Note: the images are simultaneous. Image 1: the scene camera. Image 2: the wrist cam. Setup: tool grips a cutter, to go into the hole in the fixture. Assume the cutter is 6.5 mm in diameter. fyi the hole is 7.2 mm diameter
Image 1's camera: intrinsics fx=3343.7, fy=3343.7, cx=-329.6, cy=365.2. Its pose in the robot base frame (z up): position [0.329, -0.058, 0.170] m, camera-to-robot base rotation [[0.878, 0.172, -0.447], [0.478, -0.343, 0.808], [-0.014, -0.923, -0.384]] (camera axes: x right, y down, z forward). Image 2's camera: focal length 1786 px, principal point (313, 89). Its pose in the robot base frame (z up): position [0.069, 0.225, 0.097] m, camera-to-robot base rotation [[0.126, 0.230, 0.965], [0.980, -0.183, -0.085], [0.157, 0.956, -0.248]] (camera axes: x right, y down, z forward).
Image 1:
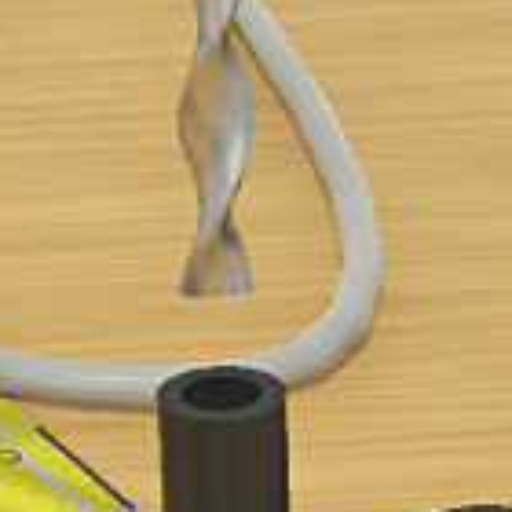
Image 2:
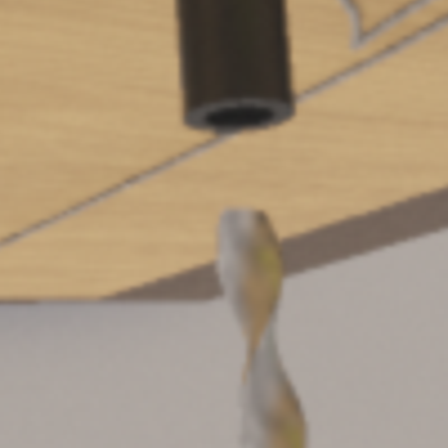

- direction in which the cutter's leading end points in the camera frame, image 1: [0.07, 0.93, 0.37]
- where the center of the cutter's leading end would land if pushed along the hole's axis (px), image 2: (237, 117)
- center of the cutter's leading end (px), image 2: (244, 213)
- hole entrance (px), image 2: (239, 117)
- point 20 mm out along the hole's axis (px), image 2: (254, 315)
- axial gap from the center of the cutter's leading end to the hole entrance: 10 mm
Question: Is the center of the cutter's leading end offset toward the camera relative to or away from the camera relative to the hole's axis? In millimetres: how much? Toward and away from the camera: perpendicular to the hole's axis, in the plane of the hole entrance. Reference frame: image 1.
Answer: 0 mm
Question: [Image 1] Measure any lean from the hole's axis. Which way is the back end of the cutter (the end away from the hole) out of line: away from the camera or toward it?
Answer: Away from the camera
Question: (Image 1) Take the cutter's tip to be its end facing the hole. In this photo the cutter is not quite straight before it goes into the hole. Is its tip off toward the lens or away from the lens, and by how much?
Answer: Toward the lens, 3°
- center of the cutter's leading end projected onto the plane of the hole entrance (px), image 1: (220, 394)
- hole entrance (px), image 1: (221, 393)
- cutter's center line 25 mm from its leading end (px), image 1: (214, 14)
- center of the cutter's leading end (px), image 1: (216, 291)
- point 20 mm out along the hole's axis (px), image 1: (213, 182)
